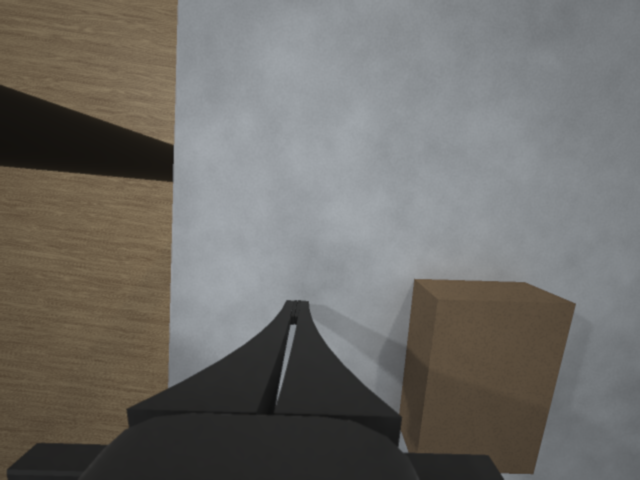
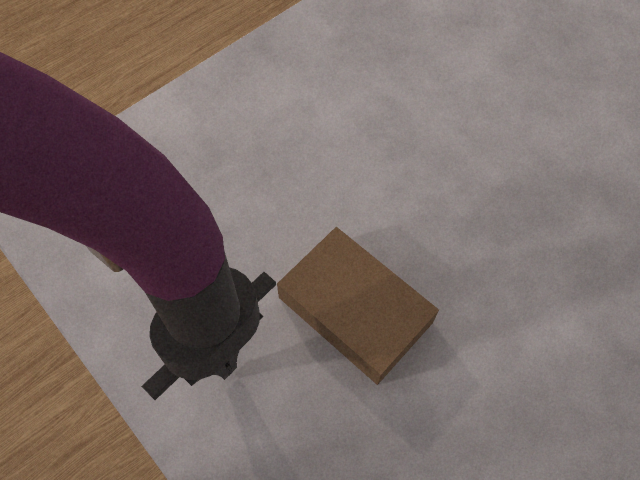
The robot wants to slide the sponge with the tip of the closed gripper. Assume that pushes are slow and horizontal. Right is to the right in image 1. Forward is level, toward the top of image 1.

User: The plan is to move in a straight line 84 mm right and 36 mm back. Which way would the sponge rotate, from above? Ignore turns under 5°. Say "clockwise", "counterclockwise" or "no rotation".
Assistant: no rotation

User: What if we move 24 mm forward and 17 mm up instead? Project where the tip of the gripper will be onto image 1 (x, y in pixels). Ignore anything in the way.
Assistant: [293, 272]

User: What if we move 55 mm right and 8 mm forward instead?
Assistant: [396, 291]

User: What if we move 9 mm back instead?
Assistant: [298, 319]
